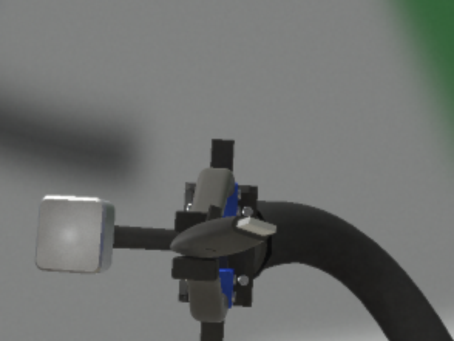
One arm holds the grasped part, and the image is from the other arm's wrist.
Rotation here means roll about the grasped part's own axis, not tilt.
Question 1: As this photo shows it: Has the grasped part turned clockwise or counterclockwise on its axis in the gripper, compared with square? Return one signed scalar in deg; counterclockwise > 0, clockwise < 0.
-14
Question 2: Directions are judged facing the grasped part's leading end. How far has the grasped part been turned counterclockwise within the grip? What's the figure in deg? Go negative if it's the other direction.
-14
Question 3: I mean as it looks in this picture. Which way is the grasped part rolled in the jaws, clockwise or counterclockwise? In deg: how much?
Clockwise, 14°
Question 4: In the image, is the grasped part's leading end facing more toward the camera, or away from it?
Toward
